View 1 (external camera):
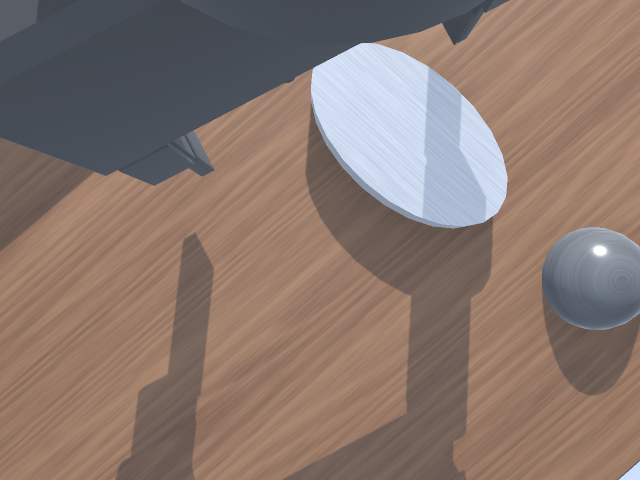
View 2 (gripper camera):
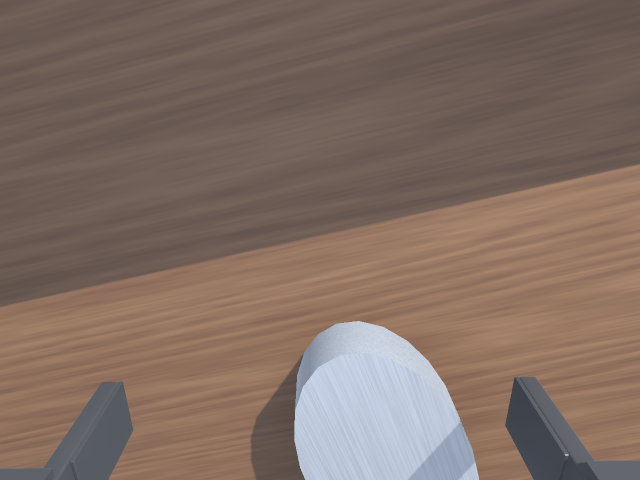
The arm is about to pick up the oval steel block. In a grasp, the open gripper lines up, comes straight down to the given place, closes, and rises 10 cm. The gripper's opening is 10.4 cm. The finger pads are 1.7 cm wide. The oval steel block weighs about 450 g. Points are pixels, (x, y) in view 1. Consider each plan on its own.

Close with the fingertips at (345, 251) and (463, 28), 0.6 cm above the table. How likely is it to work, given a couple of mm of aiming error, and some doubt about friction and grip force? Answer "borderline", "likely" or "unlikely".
likely

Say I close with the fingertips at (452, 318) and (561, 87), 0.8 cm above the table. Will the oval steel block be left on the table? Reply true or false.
true

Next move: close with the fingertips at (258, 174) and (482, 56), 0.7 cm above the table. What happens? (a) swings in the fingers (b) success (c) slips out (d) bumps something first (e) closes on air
b
